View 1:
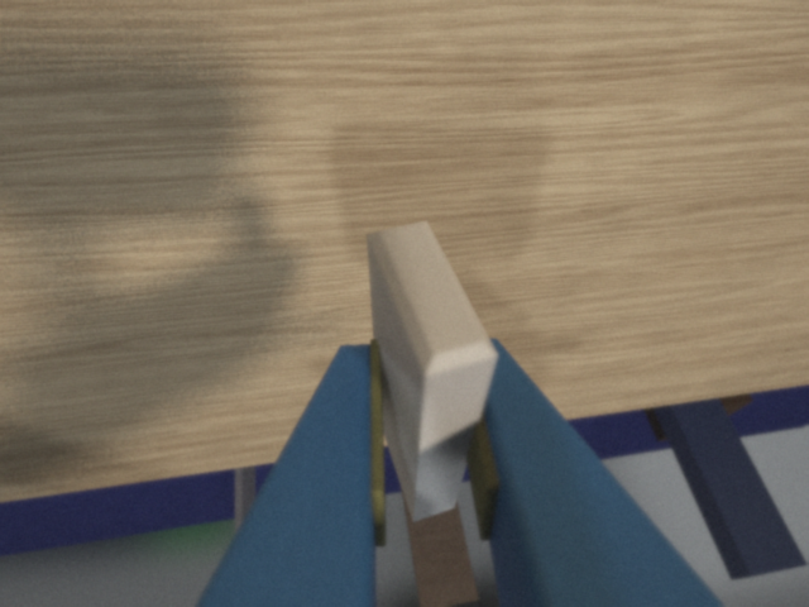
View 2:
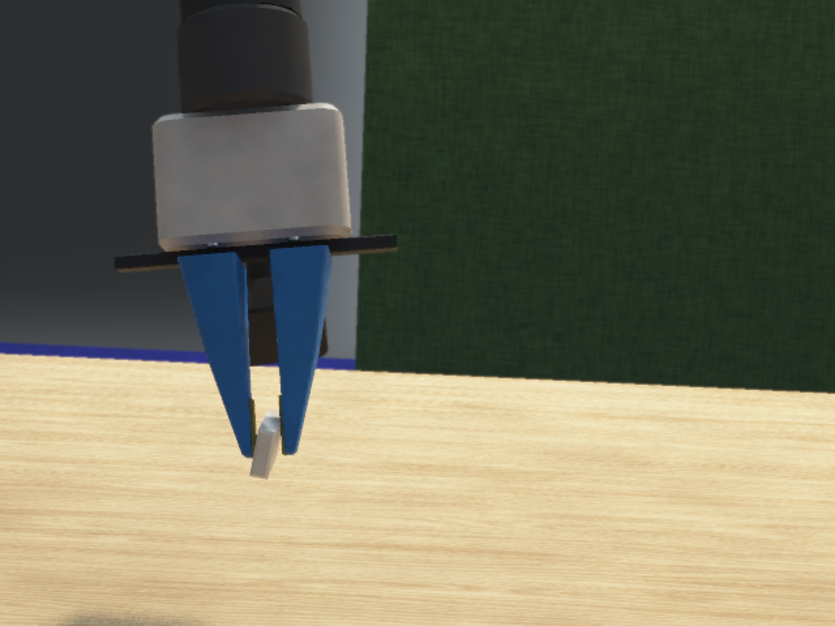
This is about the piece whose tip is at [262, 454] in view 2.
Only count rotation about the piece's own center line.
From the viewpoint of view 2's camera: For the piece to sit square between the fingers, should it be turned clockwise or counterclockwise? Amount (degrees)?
counterclockwise, 16°
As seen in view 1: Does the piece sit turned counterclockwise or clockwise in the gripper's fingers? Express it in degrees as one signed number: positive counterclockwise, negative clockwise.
16
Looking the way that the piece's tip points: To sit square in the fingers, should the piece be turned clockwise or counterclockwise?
clockwise
